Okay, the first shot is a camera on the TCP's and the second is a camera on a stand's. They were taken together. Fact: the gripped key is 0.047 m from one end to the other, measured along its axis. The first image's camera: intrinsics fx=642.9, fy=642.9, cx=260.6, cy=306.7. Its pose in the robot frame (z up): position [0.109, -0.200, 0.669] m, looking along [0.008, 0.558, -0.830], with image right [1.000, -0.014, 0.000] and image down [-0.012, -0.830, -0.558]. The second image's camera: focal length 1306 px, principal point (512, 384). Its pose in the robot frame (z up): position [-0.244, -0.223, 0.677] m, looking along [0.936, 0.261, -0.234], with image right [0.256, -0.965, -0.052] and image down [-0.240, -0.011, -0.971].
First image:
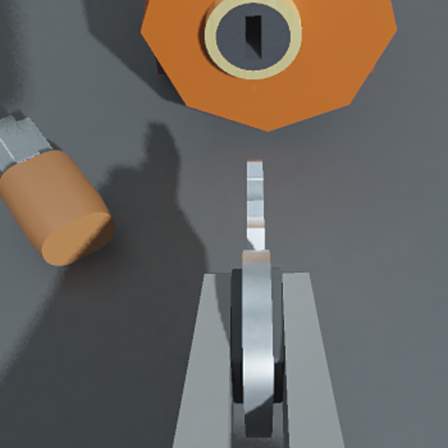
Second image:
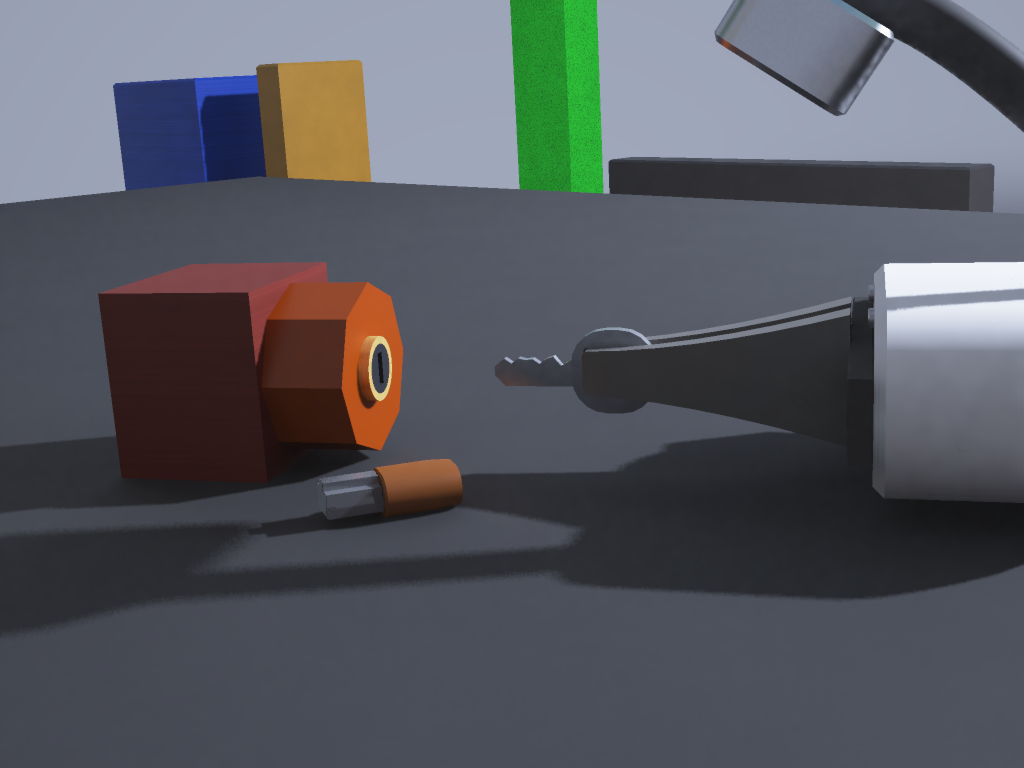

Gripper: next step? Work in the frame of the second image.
It's lined up and straight, so slide it straight in.
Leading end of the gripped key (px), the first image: (254, 165)
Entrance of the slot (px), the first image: (253, 38)
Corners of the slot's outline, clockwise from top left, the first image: (244, 15), (261, 15), (261, 59), (245, 59)
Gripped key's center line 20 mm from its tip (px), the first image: (256, 259)
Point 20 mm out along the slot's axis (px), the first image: (254, 104)
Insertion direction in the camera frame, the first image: [-0.01, -0.83, 0.56]
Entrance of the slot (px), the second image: (380, 368)
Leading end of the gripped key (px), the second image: (496, 369)
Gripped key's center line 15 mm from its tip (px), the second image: (546, 370)
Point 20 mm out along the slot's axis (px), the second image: (444, 369)
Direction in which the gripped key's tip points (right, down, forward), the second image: [-0.97, -0.01, 0.26]
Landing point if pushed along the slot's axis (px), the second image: (380, 368)
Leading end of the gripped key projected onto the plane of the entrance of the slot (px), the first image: (253, 38)
